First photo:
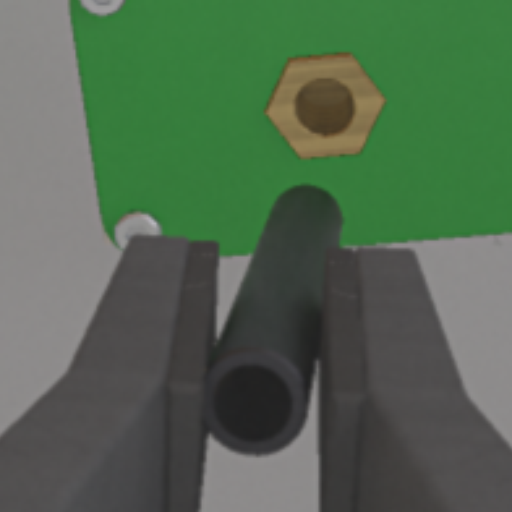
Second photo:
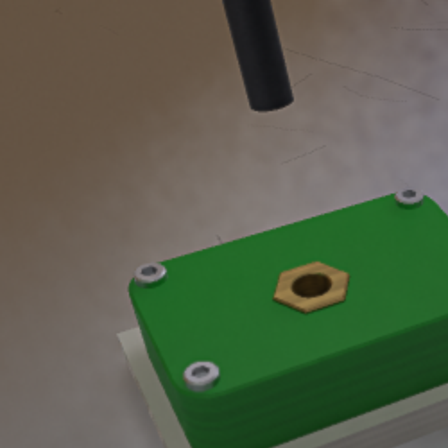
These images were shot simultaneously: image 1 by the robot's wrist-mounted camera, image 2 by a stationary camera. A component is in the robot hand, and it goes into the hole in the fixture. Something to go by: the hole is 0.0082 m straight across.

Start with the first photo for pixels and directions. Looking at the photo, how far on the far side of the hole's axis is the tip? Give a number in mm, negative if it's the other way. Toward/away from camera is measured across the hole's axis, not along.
-0.7

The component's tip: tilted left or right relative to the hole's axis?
Right

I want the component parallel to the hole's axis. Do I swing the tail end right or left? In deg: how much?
3 degrees right

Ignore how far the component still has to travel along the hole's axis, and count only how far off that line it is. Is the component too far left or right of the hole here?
left

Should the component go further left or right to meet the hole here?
right

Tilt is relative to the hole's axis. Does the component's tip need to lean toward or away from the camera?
It needs to lean toward the camera.
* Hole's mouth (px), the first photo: (324, 108)
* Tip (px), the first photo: (306, 220)
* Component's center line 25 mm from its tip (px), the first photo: (285, 290)
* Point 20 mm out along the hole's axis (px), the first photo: (323, 158)
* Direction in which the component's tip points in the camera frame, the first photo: [0.12, -0.08, 0.99]
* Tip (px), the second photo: (271, 102)
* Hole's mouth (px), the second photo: (311, 284)
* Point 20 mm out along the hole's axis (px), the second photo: (298, 203)
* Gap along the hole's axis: 41.4 mm
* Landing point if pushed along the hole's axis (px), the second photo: (302, 284)
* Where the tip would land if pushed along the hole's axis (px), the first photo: (312, 102)
